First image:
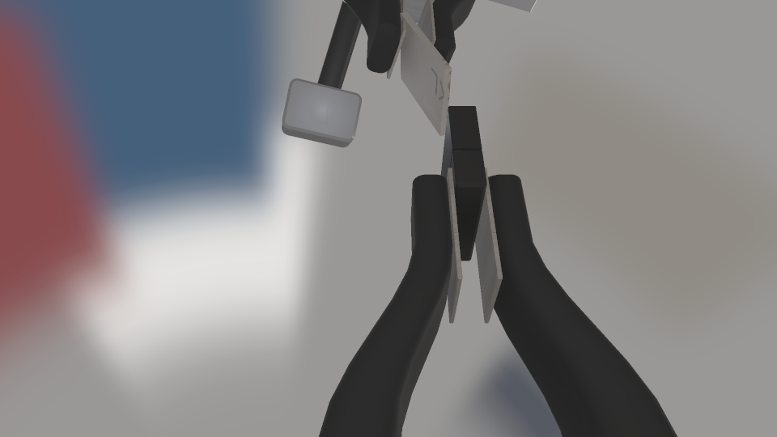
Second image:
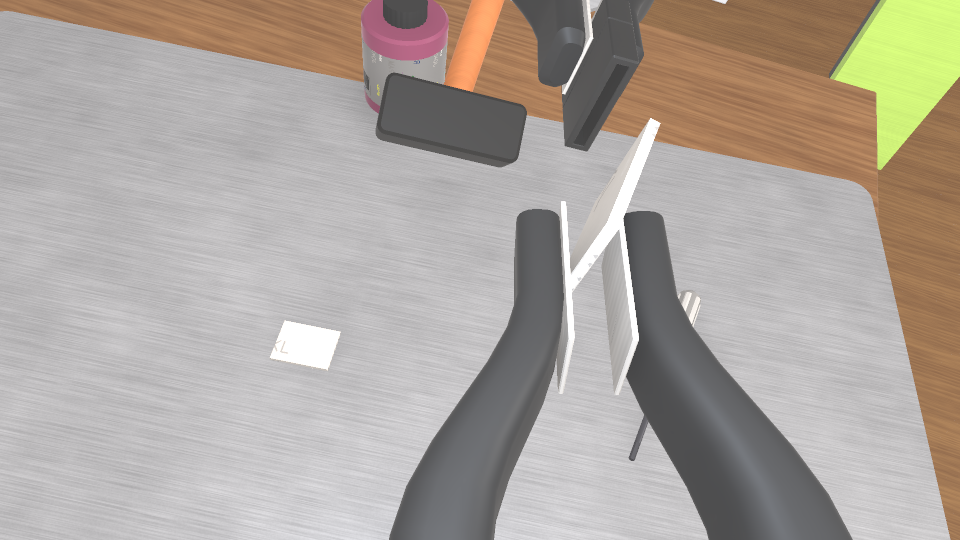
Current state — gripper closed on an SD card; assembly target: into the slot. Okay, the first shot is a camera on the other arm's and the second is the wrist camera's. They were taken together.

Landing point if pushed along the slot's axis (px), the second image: [614, 79]
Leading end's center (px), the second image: [625, 164]
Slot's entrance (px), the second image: [599, 108]
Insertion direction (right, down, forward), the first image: [0.00, 0.79, -0.61]
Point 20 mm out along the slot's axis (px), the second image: [605, 169]
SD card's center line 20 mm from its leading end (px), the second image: [599, 226]
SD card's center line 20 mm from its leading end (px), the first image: [418, 66]
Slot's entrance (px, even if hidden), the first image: [456, 149]
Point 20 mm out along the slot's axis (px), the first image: [450, 96]
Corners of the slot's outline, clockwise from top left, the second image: [617, 64], [629, 67], [583, 146], [573, 143]
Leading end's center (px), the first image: [445, 104]
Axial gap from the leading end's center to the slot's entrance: 27 mm
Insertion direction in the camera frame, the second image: [0.04, -0.81, 0.58]
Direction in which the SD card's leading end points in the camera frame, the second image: [0.38, -0.66, 0.65]

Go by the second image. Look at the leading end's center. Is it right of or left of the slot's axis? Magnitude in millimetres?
4 mm right

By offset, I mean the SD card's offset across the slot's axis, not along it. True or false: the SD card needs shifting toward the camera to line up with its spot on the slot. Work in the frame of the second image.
False

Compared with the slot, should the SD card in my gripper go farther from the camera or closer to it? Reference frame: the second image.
It should go farther from the camera.

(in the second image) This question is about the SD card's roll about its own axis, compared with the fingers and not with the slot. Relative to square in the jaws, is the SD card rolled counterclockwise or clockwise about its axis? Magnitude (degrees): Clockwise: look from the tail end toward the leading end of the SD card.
19° clockwise
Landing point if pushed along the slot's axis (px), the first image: [452, 172]

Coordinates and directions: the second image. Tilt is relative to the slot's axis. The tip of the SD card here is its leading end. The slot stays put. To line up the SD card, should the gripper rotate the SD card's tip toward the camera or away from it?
Rotate the tip 13° toward the camera.

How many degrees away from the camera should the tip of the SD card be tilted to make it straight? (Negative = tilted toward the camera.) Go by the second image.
-13°

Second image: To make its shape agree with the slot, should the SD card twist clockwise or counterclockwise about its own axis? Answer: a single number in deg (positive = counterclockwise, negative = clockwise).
1

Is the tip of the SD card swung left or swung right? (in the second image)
It's swung right.

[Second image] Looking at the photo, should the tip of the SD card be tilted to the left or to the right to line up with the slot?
To the left.
